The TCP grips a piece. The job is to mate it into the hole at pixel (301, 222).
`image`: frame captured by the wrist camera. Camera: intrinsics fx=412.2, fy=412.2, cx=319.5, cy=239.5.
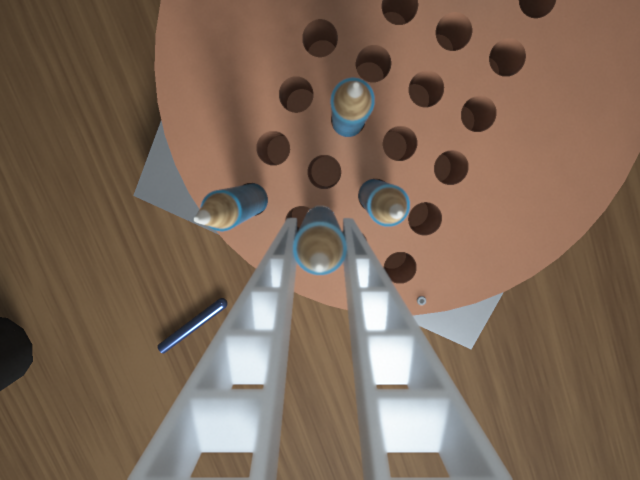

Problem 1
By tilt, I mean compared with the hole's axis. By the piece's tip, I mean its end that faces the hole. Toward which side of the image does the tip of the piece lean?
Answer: Left
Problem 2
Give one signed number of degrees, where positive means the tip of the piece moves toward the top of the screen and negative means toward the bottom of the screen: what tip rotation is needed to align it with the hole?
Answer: 2
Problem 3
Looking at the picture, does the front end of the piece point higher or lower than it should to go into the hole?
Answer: lower
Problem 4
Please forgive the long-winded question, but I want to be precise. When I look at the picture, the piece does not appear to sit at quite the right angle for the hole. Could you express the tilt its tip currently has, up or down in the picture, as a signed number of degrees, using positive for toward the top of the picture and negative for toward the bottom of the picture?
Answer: -2°
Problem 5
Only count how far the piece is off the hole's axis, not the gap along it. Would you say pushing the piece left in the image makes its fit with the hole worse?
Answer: No
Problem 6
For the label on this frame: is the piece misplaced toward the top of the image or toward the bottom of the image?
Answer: Top
